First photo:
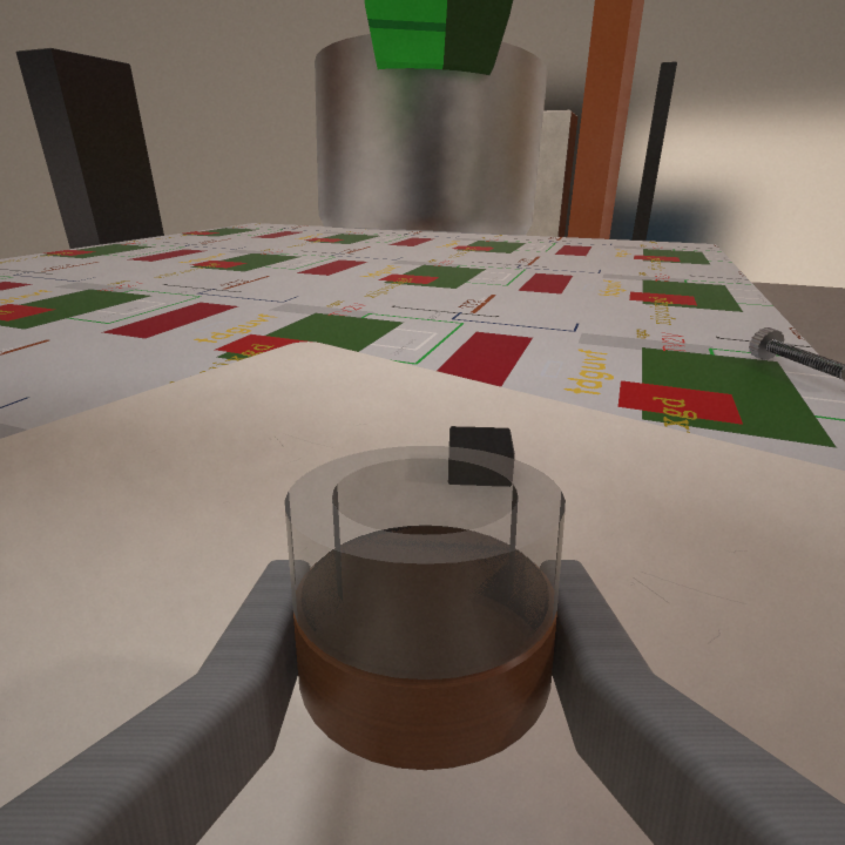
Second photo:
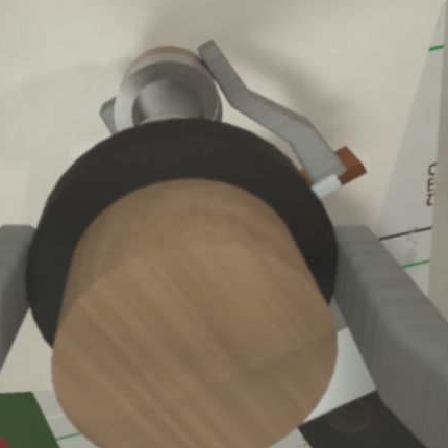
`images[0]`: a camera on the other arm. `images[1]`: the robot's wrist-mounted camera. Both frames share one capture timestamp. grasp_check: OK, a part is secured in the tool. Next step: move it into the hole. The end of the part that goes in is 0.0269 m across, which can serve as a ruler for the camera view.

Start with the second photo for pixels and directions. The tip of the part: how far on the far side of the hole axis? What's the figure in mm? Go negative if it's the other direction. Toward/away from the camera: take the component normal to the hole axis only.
0.0

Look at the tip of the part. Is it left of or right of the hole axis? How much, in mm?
0.0 mm

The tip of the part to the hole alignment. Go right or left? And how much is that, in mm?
0.0 mm

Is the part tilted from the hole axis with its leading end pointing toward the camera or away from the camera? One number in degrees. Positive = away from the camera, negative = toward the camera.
-2

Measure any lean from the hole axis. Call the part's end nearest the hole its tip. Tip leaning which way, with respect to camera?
Toward the camera.

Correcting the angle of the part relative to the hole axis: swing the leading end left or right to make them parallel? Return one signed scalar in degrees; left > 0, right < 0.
-4

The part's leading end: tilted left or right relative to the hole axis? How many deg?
Left, 4°

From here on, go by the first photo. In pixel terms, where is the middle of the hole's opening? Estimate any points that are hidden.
(425, 490)

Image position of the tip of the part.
(425, 231)

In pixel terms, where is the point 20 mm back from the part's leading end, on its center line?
(432, 48)

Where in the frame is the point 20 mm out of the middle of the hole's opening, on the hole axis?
(425, 355)

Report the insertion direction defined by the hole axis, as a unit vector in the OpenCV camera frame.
[0.00, 0.96, 0.28]

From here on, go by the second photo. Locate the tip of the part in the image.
(168, 154)

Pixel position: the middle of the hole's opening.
(168, 114)

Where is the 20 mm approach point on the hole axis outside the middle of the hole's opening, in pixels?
(168, 134)

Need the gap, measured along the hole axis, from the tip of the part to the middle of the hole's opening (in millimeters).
36.1 mm

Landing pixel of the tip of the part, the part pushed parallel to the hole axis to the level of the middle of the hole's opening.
(168, 114)

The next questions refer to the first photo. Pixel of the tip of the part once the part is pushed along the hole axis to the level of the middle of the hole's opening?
(425, 490)
